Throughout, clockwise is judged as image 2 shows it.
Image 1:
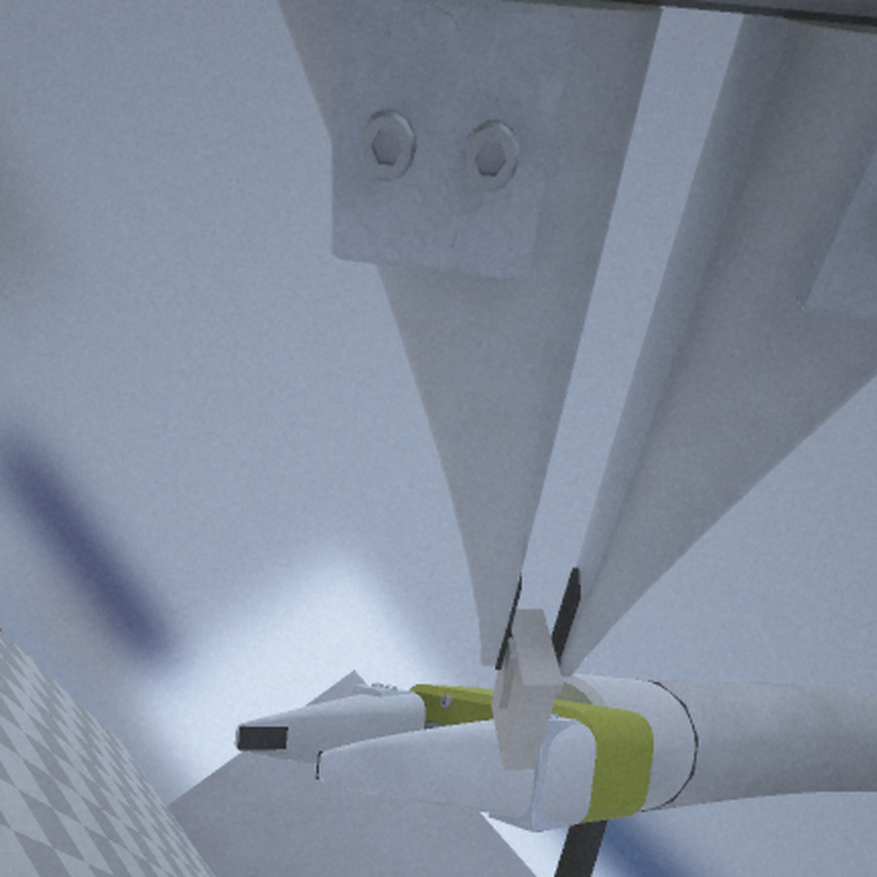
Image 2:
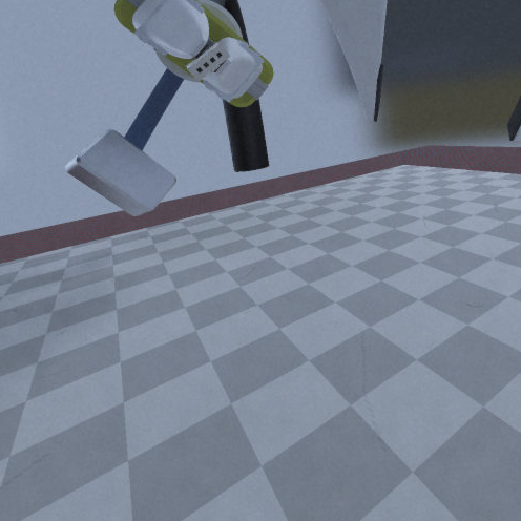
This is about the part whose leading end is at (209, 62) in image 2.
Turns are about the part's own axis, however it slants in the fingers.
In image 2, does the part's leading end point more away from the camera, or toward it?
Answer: toward

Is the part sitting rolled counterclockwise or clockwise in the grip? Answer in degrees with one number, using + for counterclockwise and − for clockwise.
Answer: -11

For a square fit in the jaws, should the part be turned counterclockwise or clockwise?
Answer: counterclockwise
